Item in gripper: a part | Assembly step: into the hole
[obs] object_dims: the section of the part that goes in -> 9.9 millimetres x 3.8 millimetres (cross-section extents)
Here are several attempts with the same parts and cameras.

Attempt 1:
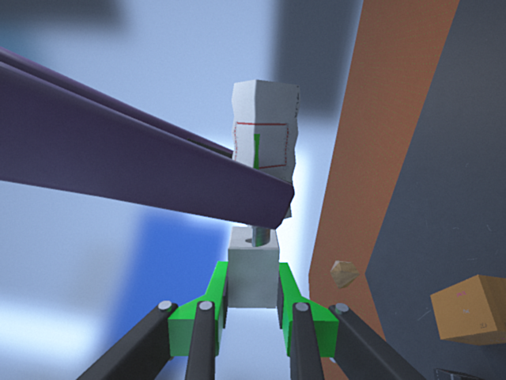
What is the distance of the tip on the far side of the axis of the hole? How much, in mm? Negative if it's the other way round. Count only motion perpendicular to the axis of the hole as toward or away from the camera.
-6.1
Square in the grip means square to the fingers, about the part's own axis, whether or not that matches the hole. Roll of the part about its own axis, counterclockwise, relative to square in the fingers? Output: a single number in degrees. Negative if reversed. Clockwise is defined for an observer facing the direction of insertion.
21.8
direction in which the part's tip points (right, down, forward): [-0.02, 0.96, 0.29]

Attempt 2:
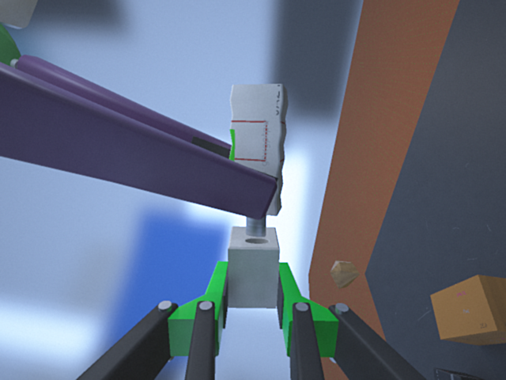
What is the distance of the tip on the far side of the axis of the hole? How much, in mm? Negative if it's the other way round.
1.5
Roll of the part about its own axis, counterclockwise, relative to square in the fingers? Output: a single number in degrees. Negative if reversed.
-15.7
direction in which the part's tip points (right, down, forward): [-0.03, 0.97, 0.23]

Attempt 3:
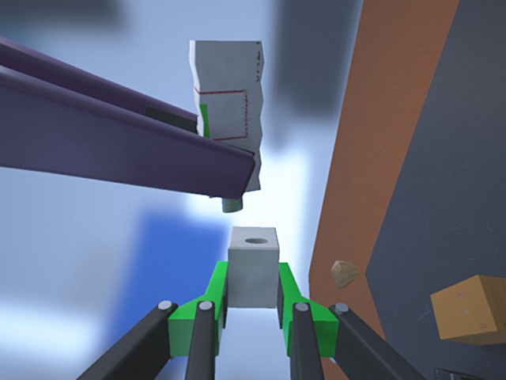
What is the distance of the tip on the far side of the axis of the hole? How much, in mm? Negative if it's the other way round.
0.4
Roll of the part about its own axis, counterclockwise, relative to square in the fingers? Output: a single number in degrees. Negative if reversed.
7.2
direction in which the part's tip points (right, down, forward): [0.00, 0.85, 0.52]

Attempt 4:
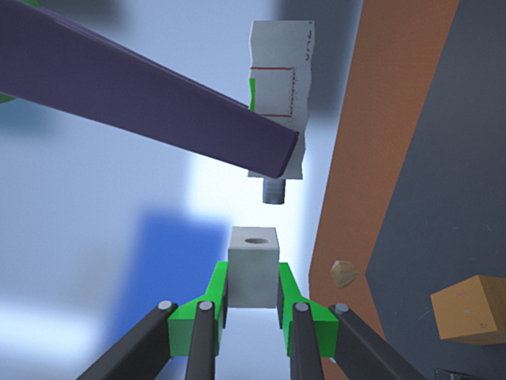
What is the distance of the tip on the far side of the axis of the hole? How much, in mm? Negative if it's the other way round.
-3.2
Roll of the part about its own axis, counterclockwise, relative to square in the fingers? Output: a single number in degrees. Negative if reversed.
0.0
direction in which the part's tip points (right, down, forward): [-0.03, 0.95, 0.32]

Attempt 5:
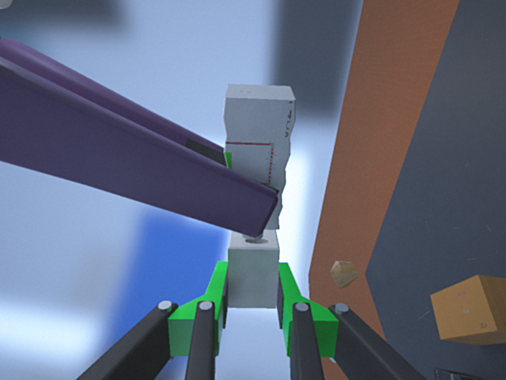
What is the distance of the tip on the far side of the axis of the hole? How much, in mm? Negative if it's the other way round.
-0.2
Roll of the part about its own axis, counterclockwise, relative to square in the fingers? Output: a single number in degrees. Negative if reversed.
0.1
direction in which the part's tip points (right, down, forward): [-0.04, 0.79, 0.62]

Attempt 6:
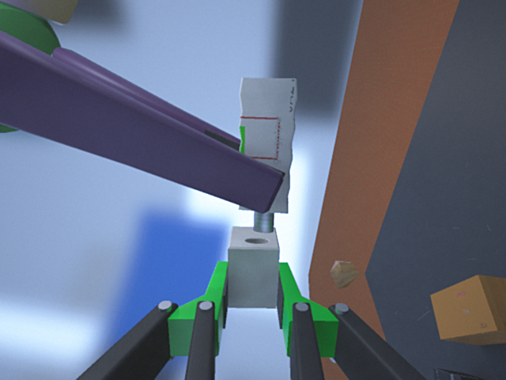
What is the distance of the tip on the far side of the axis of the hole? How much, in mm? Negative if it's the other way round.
2.3
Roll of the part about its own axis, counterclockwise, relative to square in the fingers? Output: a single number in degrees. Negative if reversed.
-1.0
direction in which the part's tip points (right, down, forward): [-0.03, 0.95, 0.33]
